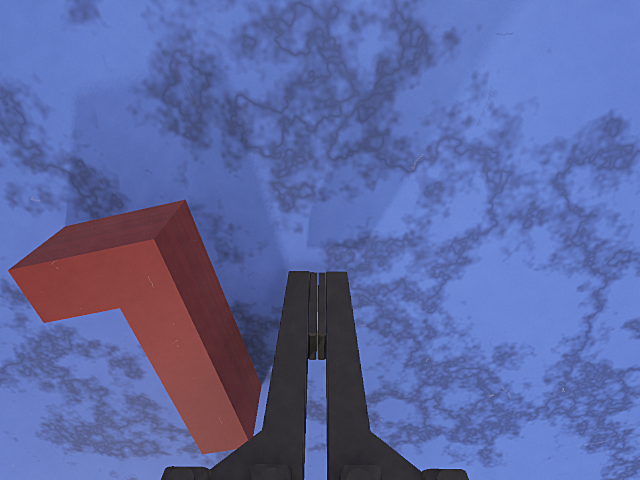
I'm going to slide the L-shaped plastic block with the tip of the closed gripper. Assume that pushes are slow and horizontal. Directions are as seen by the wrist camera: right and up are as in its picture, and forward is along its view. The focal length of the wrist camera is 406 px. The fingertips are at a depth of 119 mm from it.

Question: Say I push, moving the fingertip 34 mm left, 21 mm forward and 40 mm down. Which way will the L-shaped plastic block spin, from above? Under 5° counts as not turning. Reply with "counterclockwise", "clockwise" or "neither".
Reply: clockwise
